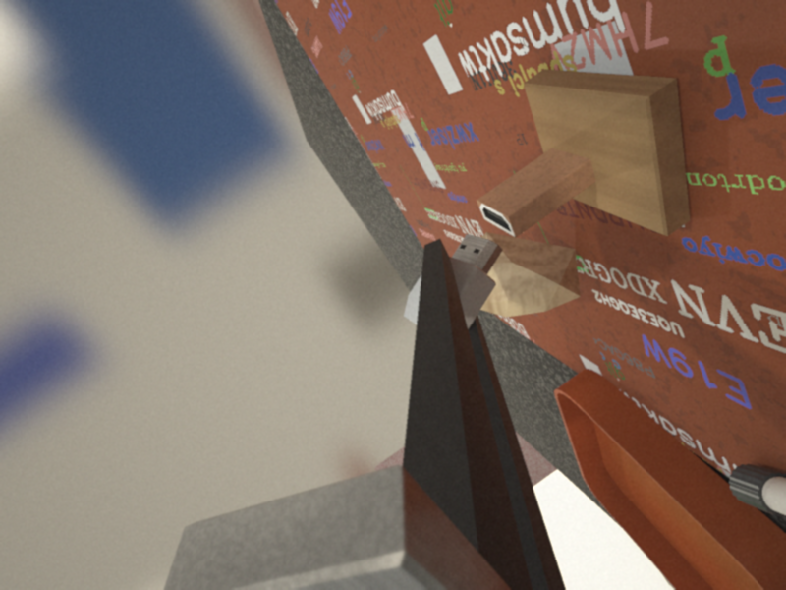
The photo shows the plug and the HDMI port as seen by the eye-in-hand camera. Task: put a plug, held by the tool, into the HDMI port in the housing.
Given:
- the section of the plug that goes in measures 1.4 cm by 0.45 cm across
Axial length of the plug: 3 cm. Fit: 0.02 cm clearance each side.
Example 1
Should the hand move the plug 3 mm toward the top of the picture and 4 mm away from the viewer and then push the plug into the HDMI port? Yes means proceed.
No. Swing the plug's rear end 23° toward the top of the picture, pivoting on its tip. Then make that move, and slide it straight in.
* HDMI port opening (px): (495,218)
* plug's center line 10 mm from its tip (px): (463,269)
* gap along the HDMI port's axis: 8 mm
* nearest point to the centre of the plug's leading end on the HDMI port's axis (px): (472,233)
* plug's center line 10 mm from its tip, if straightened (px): (453,260)
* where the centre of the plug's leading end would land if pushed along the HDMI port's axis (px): (505,224)
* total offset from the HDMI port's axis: 5 mm
